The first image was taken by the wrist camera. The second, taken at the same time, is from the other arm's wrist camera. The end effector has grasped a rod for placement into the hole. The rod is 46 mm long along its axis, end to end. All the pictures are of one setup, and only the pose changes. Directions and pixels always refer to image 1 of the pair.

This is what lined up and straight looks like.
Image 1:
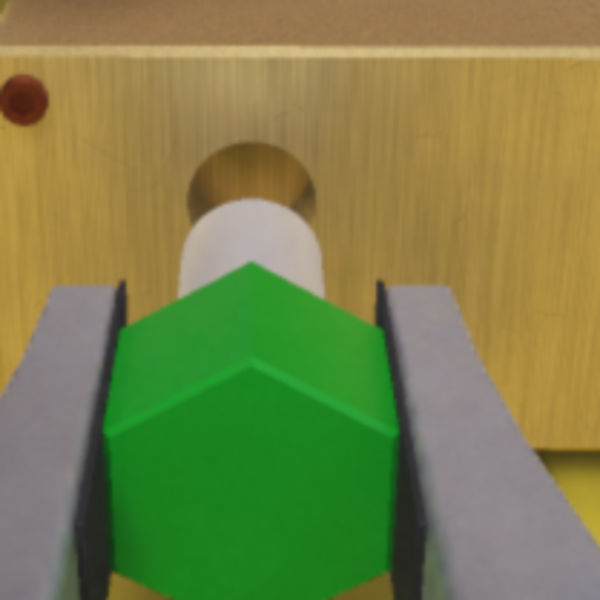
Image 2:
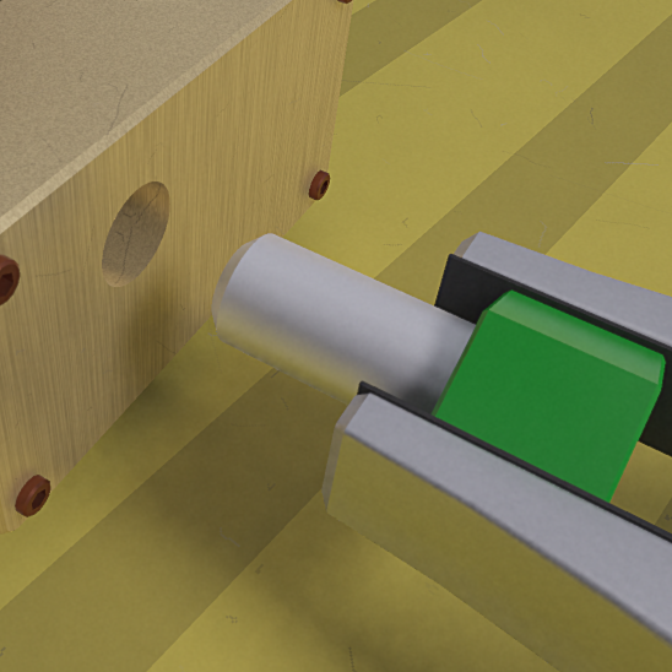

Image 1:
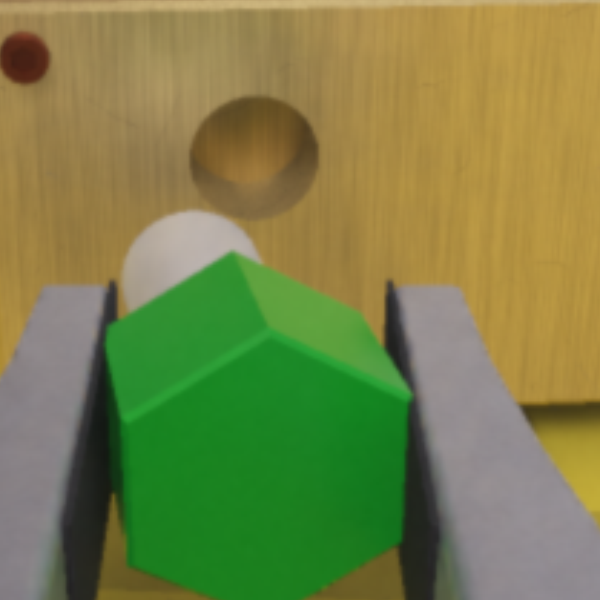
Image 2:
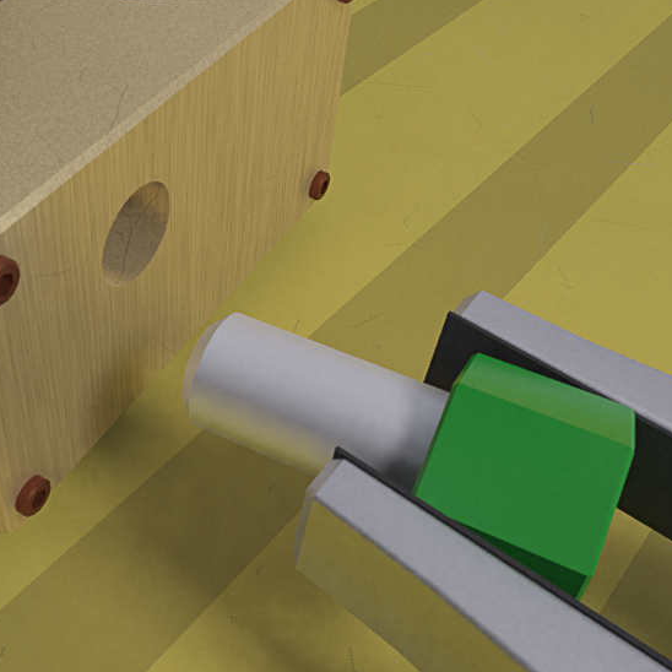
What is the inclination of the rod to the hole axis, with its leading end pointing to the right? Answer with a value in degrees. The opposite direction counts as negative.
-5.3

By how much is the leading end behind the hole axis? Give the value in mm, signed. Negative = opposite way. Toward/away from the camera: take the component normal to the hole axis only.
5

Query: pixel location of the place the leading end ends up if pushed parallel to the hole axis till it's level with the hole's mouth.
[182, 218]

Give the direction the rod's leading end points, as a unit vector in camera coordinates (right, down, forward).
[-0.17, -0.40, 0.90]
